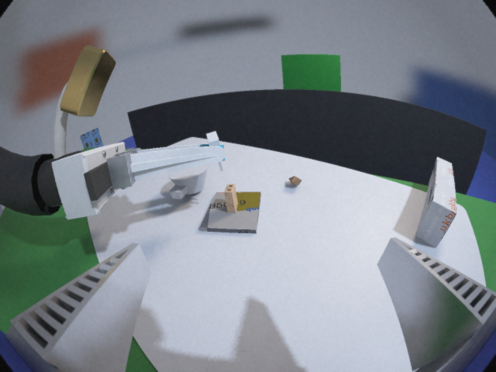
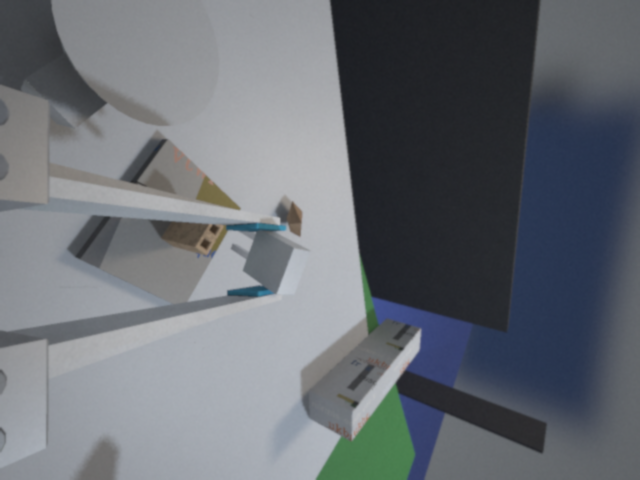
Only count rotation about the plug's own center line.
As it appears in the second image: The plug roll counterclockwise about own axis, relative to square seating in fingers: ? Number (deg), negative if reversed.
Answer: -9
